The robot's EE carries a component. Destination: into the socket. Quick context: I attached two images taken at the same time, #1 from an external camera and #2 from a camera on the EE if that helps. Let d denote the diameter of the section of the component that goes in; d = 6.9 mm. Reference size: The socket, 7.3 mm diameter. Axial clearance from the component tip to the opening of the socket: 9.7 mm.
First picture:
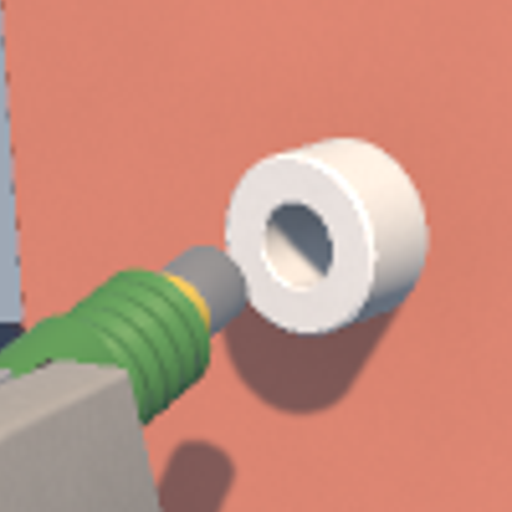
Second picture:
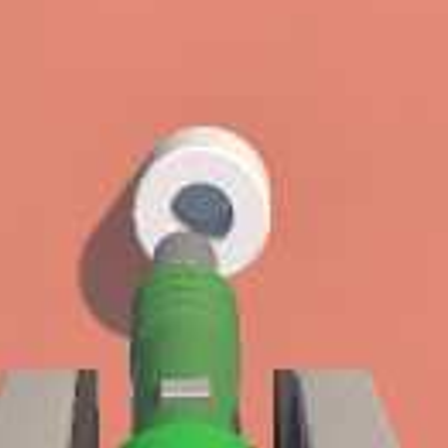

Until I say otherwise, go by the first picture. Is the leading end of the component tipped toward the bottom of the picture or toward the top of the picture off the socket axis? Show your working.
Leading end at [214, 280]
10 mm back along its center line: [146, 335]
If it were straight, that would be at [137, 306]
The difference has a component of 31.0 px toward the bottom of the picture
At about 12.51 px/mm, that's 31.0 / 12.51 = 2.5 mm
Its rear end leans asin(2.5 / 10) = 14° that way, so its leading end points toward the top of the picture
So: Up

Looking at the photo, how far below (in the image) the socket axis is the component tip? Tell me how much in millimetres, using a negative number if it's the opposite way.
0.6

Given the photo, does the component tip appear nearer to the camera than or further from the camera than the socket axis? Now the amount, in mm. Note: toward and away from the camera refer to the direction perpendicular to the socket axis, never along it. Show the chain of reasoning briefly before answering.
The first picture: leading end at [214, 280], socket at [296, 246]
The second picture: leading end at [184, 256], socket at [200, 216]
Let g be the gap along the axis, d the offset away from the first picture's camera, and s the offset downward in the first picture
s ≈ 0.6 mm
In the first picture it looks 7.4 mm out along the axis: 0.62 g + 0.78 d = 7.4
In the second picture it looks -1.2 mm across the axis (right is positive): -0.89 d + 0.46 s = -1.2
Solving: g = 9.8 mm, d = 1.7 mm
So: Further, 1.7 mm
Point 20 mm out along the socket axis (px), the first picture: [147, 295]
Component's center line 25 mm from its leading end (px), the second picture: [185, 416]
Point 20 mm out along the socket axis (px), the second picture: [192, 282]
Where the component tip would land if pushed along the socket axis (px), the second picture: [188, 225]
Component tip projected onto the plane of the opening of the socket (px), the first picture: [283, 257]
